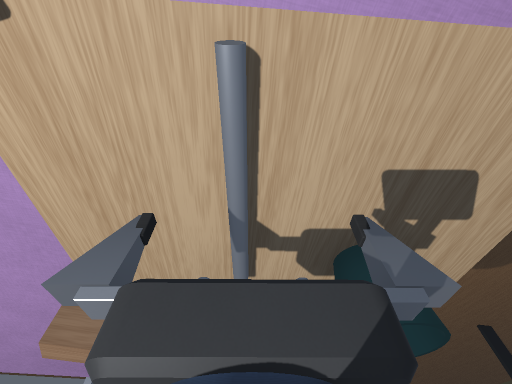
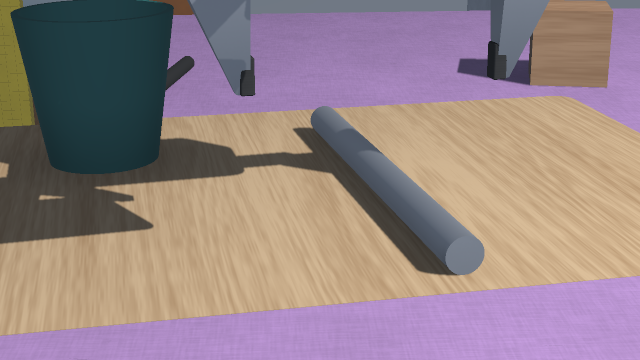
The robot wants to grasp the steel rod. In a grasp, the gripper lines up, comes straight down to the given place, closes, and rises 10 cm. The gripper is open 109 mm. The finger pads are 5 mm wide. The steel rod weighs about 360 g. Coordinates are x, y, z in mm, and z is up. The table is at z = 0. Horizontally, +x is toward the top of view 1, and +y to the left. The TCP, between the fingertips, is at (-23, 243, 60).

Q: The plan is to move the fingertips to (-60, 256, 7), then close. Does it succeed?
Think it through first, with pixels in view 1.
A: Open fingertips: (171, 203) and (304, 204)
Their height above the table: 7 mm
Way in: clear.
The fingers overlap it by 10 mm from their tips.
Width at the pads: 15 mm
Once gripped, the pads press on it head-on.
Weight: about 360 g
Center of mass: (237, 200), 5 mm horizontally from the middle of where it's gripped
The pads can hold that.
Answer: Yes

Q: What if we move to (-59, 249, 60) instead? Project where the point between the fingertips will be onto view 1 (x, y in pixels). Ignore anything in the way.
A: (244, 257)

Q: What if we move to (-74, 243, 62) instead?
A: (254, 272)

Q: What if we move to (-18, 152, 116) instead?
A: (500, 316)

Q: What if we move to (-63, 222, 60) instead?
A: (285, 261)

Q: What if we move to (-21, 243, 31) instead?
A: (253, 184)

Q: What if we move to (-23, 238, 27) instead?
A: (260, 182)

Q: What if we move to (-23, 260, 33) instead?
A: (226, 188)
